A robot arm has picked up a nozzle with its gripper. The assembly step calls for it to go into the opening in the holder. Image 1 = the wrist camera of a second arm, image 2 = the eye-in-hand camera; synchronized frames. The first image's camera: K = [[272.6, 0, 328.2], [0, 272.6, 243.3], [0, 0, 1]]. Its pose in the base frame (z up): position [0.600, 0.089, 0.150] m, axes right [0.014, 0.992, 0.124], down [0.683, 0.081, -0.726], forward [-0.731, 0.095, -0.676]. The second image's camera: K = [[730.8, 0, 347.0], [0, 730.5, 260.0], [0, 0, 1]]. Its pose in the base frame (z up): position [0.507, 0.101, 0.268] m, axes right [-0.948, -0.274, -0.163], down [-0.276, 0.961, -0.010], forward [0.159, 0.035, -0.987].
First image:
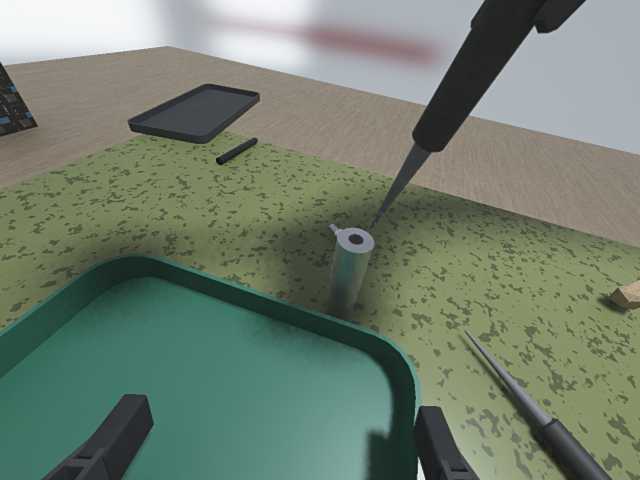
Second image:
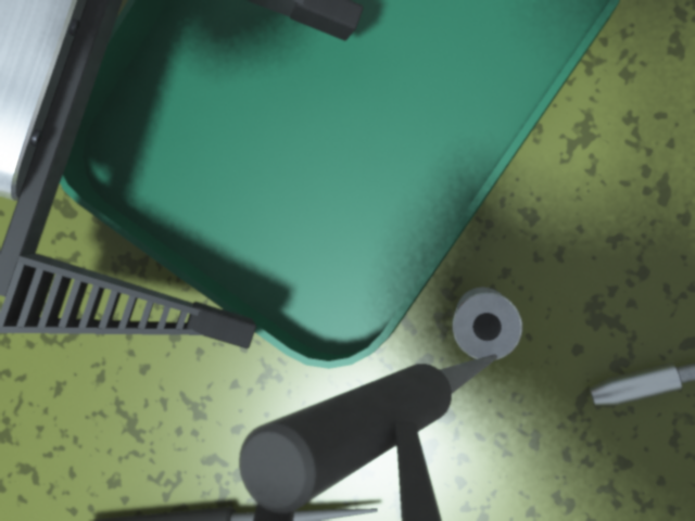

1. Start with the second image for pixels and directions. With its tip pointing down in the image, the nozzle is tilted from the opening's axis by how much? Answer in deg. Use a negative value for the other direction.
-1
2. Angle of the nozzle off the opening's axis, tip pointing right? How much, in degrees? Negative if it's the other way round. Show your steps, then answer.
Tip at [494, 356]
50 mm back along its center line: [432, 388]
If it were straight, that would be at [503, 385]
The difference has a component of 71.0 px left
At about 4.85 px/mm, that's 71.0 / 4.85 = 14.6 mm
Its back end leans asin(14.6 / 50) = 17° that way, so its tip points right
=> 17
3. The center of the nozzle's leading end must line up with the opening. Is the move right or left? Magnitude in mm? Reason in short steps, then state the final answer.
Tip at [494, 356], opening at [487, 326]
Gap along the axis ≈ 4.6 mm
Pushed straight in, it lands at [494, 354]
Its miss has a component of 7.0 px right
Scale that way ≈ 3.64 px/mm
Offset = 7.0 / 3.64 = 1.9 mm
=> left, 1.9 mm
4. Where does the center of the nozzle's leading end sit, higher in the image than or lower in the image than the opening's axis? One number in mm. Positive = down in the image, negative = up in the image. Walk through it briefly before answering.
Tip at [494, 356], opening at [487, 326]
Gap along the axis ≈ 4.6 mm
Pushed straight in, it lands at [494, 354]
Its miss has a component of 27.8 px down in the image
Scale that way ≈ 3.57 px/mm
Offset = 27.8 / 3.57 = 7.8 mm
=> 7.8
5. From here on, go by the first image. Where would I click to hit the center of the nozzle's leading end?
[370, 228]
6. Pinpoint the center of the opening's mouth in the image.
[356, 239]
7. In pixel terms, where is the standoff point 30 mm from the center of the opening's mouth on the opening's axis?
[369, 188]
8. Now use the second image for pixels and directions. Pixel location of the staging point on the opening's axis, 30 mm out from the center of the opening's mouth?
[490, 336]
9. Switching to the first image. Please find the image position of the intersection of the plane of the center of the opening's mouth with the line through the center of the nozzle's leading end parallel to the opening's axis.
[368, 235]
